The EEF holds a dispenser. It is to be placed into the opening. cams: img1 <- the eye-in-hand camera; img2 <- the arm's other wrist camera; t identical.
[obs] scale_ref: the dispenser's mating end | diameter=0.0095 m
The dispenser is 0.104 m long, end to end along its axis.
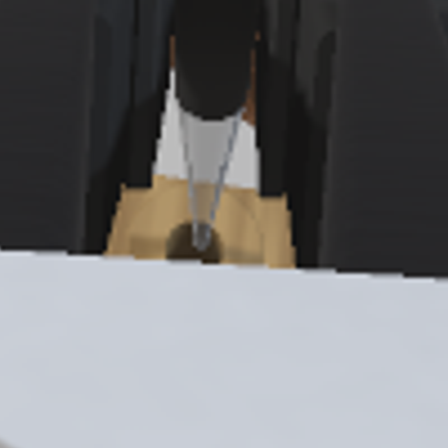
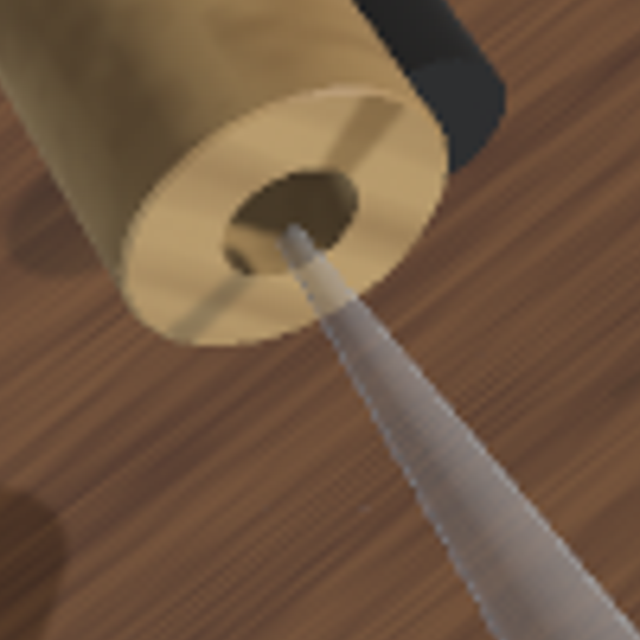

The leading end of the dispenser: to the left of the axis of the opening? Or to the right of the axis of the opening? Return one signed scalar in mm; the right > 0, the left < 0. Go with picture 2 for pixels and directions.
-0.6
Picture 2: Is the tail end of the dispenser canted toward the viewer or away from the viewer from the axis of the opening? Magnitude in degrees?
0°
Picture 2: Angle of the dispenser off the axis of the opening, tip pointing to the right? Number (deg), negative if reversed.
-2
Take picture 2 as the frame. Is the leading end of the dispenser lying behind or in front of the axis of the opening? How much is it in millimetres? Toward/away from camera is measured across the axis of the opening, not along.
behind, 1.1 mm
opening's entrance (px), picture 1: (194, 249)
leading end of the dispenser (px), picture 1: (201, 245)
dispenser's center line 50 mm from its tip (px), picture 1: (210, 104)
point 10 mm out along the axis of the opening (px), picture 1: (197, 226)
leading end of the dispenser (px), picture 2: (290, 237)
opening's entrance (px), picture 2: (291, 223)
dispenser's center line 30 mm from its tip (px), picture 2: (503, 548)
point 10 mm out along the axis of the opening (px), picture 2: (355, 323)
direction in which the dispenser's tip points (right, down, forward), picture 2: [-0.58, -0.63, 0.52]
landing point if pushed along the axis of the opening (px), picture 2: (289, 235)
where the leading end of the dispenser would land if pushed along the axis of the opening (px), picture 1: (201, 245)
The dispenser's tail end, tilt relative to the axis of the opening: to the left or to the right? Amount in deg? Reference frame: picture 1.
left, 2°
